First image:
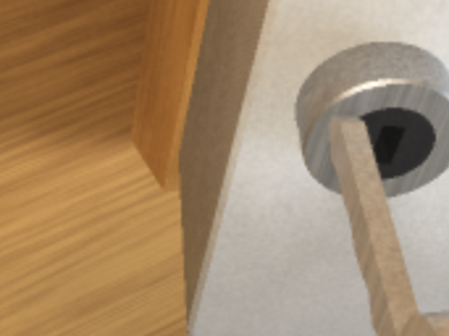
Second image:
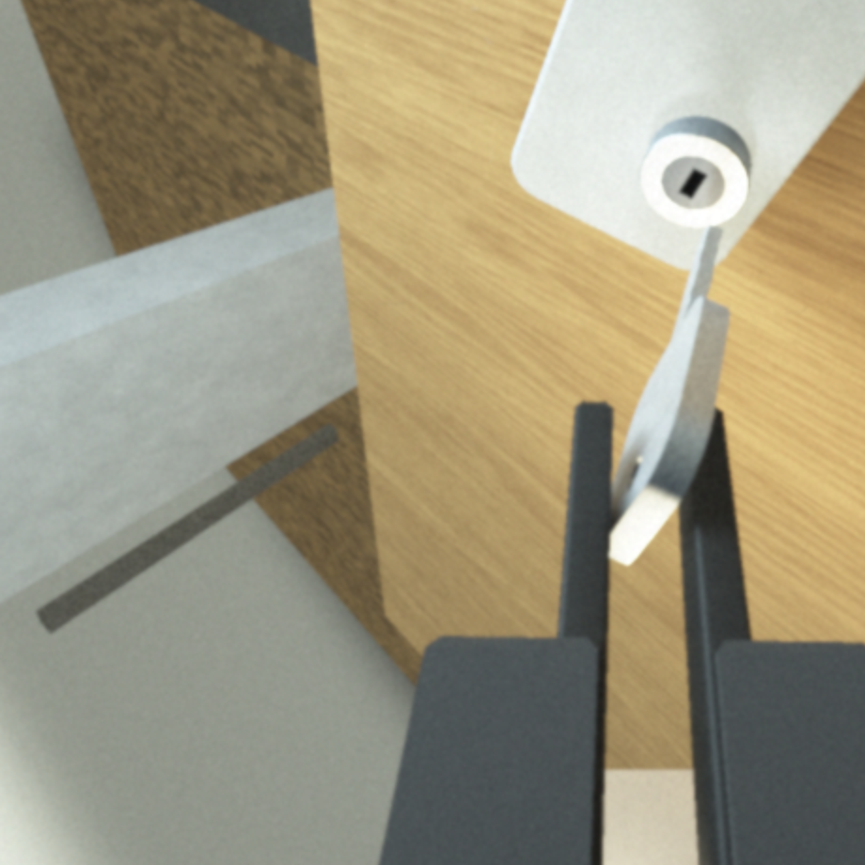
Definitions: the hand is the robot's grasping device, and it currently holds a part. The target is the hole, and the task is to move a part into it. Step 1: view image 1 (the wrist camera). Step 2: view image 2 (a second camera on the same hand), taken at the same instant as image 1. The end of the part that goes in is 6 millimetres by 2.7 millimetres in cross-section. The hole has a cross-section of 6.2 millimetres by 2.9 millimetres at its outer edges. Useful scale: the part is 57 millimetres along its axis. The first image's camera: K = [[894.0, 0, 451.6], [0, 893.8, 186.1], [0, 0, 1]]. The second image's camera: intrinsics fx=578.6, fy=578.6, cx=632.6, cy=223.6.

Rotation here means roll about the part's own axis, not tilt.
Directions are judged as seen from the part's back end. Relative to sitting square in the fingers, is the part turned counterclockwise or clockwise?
Clockwise

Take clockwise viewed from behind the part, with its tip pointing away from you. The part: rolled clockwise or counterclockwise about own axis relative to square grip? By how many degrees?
15 degrees clockwise

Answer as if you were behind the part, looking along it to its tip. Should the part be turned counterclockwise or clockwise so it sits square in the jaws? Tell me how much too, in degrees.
15 degrees counterclockwise

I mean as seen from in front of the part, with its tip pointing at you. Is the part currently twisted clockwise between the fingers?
No

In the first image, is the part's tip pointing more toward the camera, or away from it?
Away
